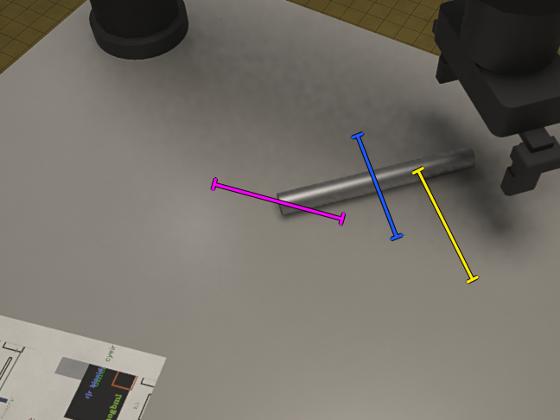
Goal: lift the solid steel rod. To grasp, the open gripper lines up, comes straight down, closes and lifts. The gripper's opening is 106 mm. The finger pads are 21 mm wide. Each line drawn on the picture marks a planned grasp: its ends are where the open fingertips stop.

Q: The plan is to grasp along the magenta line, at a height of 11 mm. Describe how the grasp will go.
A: It slips out as the fingers close.
